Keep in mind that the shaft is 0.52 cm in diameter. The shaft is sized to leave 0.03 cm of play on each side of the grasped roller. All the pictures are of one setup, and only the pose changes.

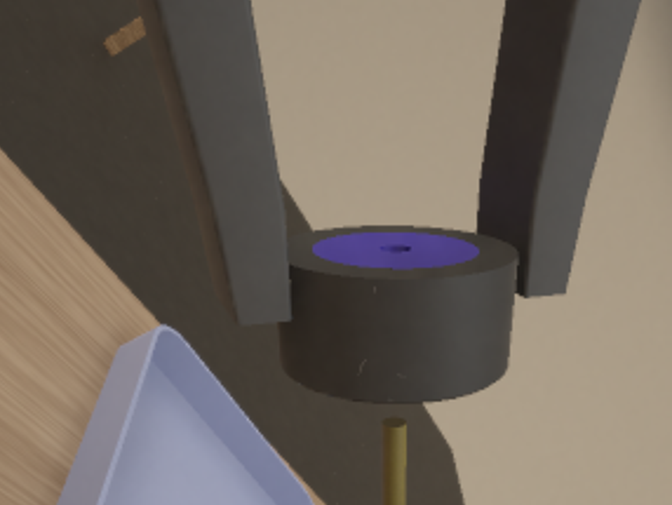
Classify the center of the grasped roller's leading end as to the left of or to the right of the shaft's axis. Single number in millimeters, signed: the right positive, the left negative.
0.0
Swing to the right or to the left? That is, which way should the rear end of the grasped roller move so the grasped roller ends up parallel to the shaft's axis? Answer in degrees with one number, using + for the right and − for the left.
0

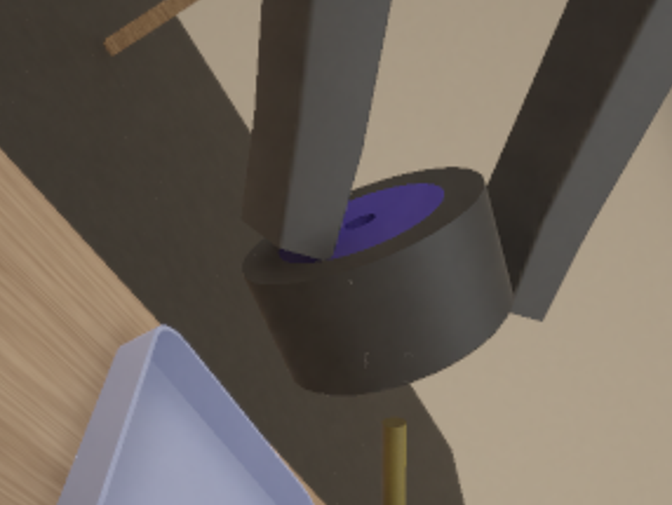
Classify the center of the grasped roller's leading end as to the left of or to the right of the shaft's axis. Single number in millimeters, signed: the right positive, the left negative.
0.9
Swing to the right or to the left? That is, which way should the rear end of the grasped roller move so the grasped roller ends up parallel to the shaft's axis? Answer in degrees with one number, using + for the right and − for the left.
19

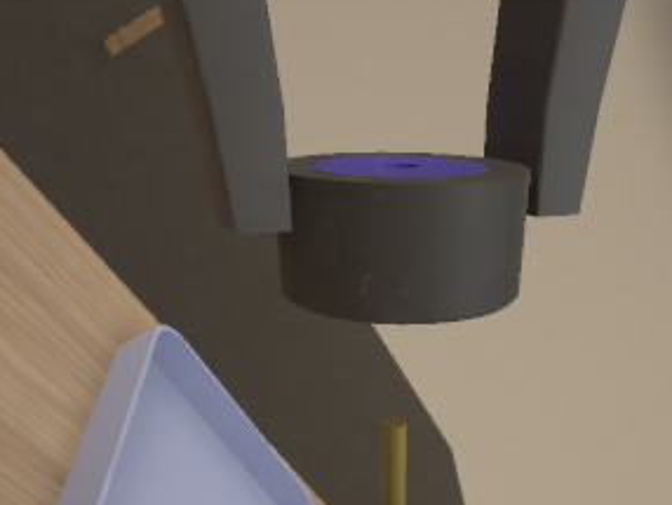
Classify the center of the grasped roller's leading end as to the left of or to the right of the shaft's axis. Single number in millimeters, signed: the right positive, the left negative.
0.9
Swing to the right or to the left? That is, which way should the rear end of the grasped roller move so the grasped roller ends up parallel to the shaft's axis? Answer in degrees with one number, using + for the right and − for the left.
0

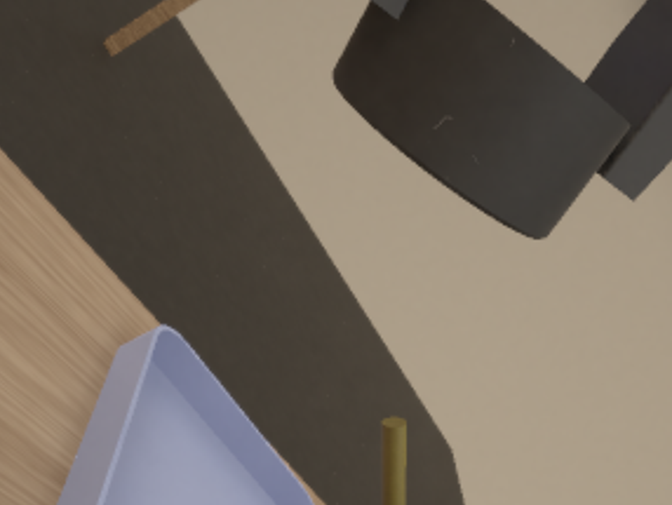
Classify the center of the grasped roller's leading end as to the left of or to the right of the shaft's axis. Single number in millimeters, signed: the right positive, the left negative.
7.9
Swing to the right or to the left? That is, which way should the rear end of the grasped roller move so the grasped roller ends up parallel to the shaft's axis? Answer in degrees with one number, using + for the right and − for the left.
-33

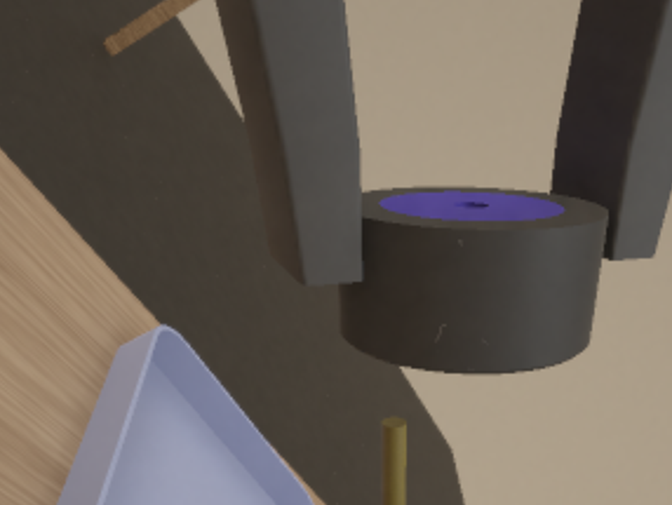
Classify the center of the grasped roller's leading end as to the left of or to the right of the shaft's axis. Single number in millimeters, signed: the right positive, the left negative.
12.9
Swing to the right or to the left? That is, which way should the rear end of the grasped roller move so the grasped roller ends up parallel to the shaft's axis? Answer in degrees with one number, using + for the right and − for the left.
0

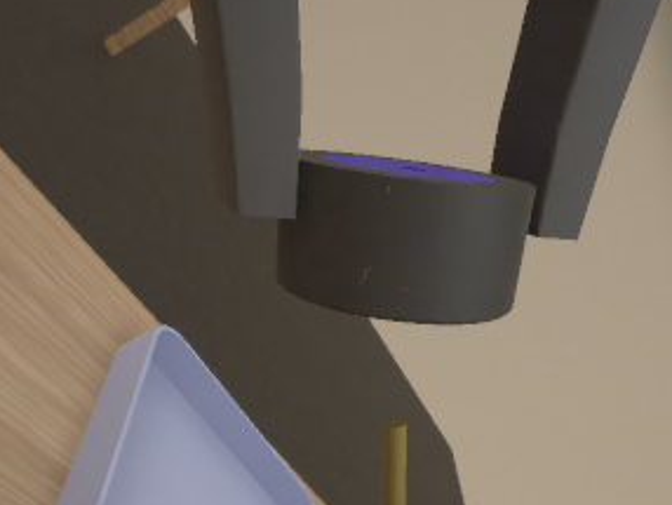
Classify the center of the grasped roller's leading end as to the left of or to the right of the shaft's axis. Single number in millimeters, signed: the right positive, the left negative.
-0.1
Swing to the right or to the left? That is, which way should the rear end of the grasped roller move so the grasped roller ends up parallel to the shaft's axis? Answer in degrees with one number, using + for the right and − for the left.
-6
